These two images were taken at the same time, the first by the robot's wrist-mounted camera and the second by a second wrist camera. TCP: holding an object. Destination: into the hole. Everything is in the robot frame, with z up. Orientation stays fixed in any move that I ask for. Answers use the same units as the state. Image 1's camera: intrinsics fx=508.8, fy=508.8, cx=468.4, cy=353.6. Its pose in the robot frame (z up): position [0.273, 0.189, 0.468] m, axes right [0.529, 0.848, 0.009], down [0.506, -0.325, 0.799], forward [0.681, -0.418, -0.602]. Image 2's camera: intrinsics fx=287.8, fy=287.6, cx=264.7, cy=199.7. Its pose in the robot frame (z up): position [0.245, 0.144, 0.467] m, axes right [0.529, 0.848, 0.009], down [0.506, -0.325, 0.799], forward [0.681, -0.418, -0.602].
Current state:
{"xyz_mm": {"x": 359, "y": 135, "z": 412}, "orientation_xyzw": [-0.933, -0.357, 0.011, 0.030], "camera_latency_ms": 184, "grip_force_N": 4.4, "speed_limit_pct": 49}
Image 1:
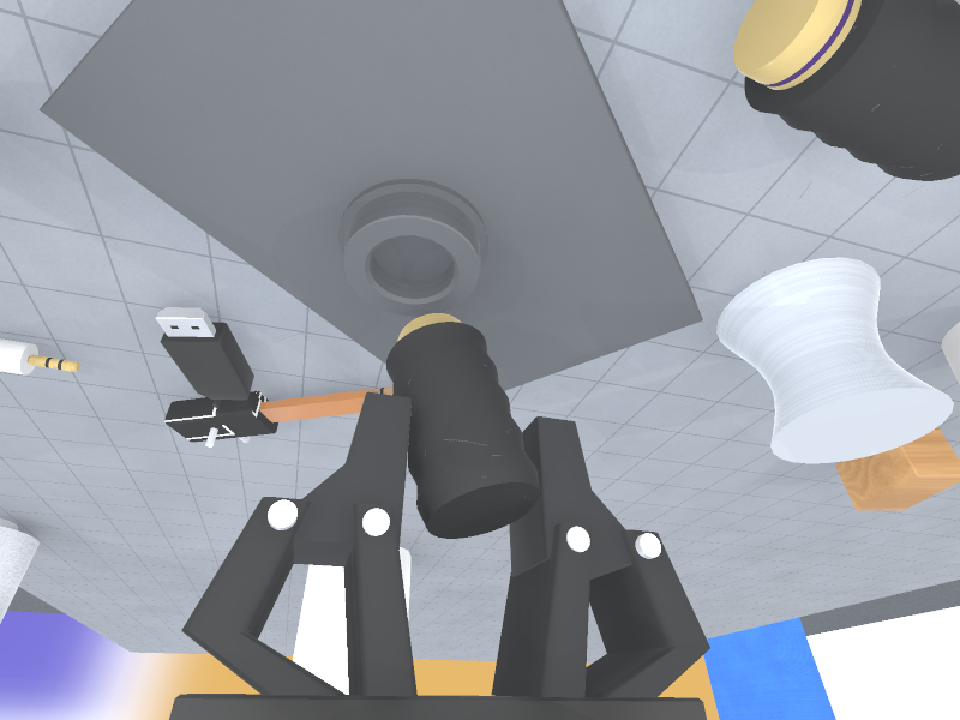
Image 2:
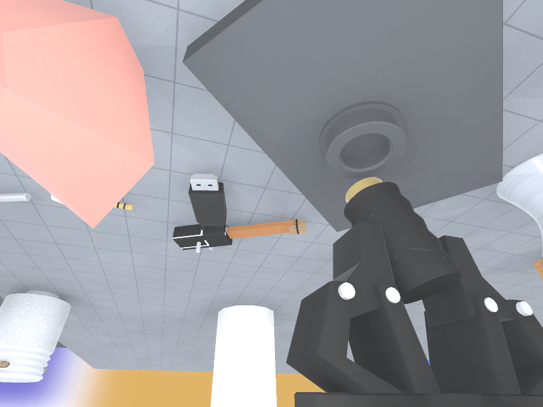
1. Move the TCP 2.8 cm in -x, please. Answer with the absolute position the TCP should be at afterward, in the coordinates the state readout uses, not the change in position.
{"x": 331, "y": 135, "z": 412}
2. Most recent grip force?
4.4 N
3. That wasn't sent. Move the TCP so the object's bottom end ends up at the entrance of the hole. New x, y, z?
{"x": 341, "y": 142, "z": 408}
